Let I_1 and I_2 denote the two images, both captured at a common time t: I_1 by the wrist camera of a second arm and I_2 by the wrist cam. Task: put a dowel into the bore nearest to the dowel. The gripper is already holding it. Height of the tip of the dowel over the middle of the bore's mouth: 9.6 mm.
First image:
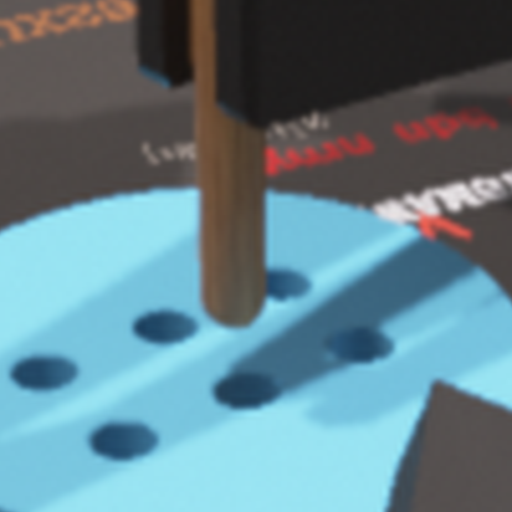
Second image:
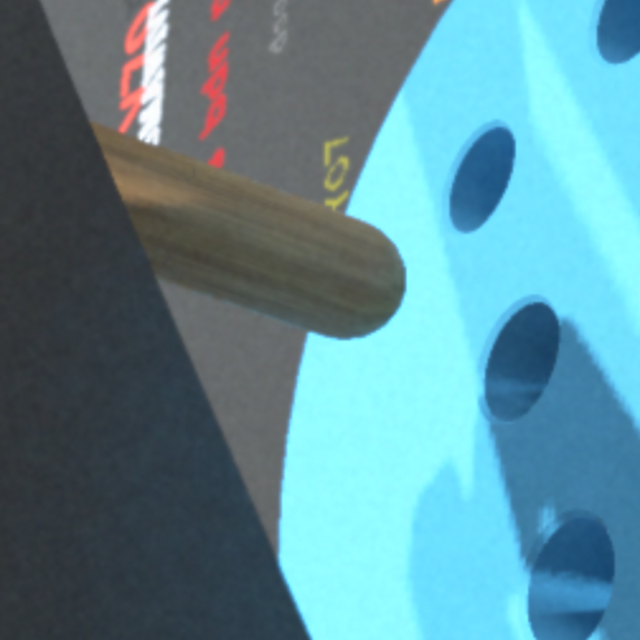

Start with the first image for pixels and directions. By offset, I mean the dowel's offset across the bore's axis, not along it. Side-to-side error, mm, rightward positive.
-1.2 mm

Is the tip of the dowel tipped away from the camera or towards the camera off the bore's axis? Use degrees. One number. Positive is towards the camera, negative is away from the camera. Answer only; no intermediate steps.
+1.0

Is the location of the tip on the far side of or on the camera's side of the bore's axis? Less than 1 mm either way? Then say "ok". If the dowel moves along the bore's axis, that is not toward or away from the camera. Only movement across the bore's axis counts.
ok
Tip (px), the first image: [233, 324]
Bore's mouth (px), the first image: [246, 389]
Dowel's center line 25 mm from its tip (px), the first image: [231, 137]
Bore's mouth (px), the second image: [516, 359]
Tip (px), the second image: [395, 297]
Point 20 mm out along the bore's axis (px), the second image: [258, 263]
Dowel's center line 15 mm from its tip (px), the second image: [198, 227]
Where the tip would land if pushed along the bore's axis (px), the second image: [517, 342]
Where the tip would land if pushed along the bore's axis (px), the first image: [236, 390]
